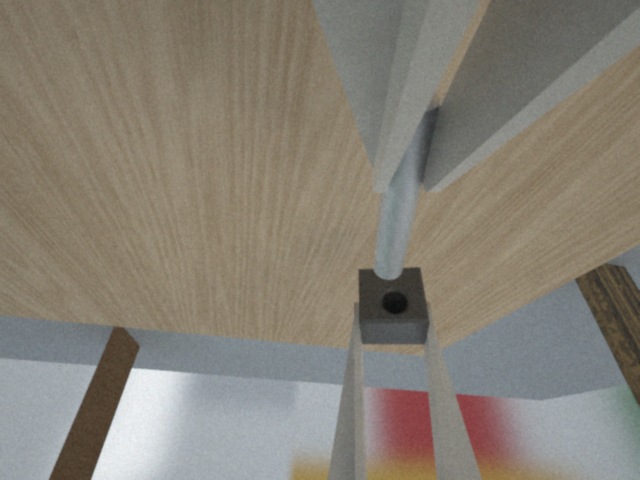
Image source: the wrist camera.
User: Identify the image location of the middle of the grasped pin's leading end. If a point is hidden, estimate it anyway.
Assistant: (387, 269)
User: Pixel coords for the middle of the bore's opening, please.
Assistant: (394, 300)
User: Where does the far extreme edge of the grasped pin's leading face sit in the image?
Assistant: (387, 259)
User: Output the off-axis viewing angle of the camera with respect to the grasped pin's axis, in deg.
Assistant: 36
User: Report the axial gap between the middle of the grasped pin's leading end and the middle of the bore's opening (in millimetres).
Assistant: 28
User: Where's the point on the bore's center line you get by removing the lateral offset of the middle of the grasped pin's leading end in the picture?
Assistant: (395, 271)
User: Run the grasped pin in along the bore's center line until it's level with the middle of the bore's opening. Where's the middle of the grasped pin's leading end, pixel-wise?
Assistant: (387, 298)
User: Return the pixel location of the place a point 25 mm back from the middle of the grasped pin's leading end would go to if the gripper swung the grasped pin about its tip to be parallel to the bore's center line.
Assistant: (387, 234)
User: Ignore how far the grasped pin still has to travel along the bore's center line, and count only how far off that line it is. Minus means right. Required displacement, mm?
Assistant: -4 mm
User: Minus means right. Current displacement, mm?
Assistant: 4 mm
